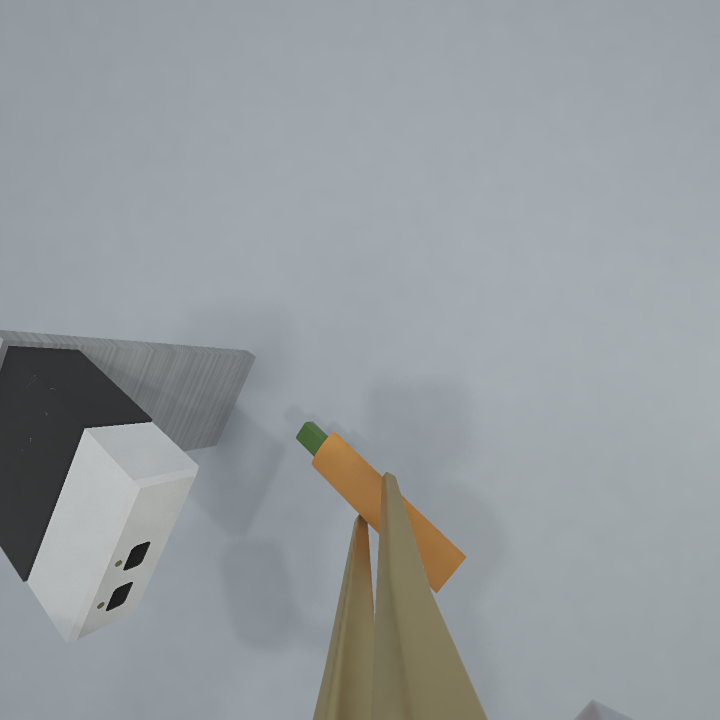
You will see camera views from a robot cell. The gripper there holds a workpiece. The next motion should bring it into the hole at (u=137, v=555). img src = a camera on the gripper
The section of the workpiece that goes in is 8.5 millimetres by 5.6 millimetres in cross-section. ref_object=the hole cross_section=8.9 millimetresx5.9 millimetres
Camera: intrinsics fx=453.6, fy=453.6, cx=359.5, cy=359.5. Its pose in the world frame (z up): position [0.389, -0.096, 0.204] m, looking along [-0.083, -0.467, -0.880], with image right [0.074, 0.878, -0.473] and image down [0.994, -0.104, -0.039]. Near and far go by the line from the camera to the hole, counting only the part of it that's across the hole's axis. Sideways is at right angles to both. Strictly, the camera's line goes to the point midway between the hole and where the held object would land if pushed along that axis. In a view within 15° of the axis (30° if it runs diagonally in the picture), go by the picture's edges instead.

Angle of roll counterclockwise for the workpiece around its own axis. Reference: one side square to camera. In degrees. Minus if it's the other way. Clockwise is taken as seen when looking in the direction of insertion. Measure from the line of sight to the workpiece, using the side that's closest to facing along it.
28

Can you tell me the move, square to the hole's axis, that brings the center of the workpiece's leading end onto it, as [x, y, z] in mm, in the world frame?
[31.7, -21.9, 58.0]

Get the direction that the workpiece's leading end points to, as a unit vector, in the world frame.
[-0.66, -0.75, -0.02]

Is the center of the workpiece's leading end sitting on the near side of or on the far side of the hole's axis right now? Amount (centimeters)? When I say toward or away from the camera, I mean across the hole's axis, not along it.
Far side, 2.37 cm

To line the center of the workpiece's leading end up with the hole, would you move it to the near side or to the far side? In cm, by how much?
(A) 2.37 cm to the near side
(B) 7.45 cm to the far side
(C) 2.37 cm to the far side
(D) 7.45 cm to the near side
A

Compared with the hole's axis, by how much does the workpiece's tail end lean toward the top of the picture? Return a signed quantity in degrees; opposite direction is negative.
-6

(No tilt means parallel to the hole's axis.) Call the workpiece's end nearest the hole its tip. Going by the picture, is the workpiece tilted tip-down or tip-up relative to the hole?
tip-up

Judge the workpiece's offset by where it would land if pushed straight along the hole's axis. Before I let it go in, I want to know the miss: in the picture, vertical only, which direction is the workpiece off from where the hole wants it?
Up

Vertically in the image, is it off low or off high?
High

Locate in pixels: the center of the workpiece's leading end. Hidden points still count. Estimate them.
[304, 429]

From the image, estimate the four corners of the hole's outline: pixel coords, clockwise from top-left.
[133, 547], [150, 540], [140, 564], [122, 571]

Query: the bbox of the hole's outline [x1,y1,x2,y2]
[122, 540, 150, 571]

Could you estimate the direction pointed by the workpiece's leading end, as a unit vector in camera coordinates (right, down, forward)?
[-0.70, -0.58, 0.42]

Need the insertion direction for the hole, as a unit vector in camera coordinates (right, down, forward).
[-0.76, -0.48, 0.43]

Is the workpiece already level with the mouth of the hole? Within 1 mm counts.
Yes

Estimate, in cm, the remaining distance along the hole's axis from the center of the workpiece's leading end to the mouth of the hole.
0.06 cm

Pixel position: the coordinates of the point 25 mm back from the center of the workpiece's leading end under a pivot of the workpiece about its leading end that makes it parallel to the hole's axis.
[352, 466]

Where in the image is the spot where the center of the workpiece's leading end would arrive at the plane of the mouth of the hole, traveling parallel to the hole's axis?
[302, 428]
